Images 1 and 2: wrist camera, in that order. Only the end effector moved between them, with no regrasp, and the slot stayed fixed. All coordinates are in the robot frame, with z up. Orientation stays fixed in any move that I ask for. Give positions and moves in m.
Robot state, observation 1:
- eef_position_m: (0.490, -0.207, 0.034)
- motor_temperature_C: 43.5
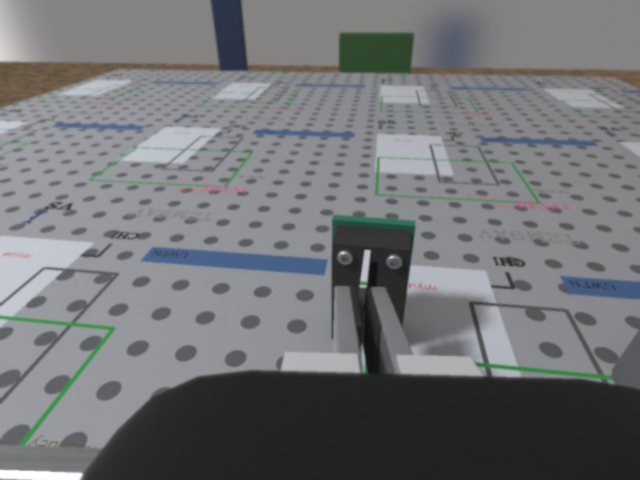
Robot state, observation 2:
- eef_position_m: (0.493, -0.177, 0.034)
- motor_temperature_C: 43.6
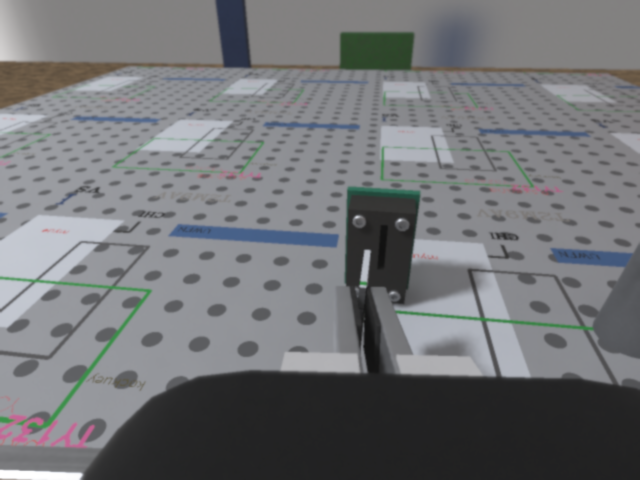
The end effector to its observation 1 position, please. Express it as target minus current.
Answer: (-0.003, -0.030, 0.000)
